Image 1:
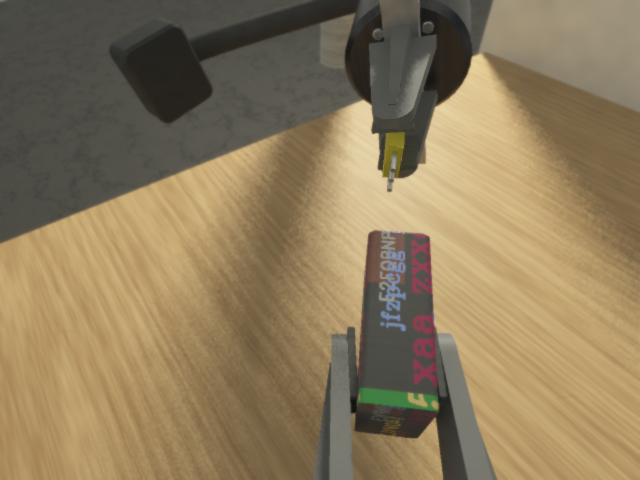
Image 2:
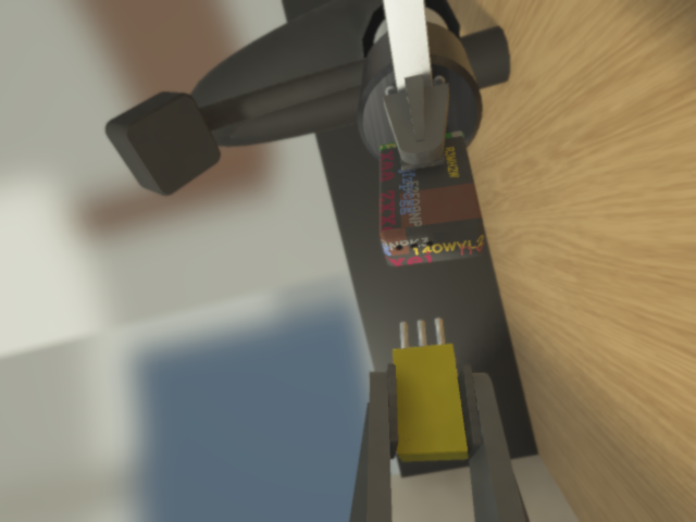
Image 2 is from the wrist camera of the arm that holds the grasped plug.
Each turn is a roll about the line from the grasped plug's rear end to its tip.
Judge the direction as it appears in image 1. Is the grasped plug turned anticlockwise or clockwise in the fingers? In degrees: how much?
Clockwise, 13°
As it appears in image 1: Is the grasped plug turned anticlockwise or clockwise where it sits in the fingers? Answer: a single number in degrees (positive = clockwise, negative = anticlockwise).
13
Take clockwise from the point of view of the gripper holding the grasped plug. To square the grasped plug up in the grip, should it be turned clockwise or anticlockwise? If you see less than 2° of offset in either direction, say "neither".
Clockwise
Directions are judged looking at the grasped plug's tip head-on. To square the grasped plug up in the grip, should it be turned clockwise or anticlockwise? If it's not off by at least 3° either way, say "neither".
Anticlockwise
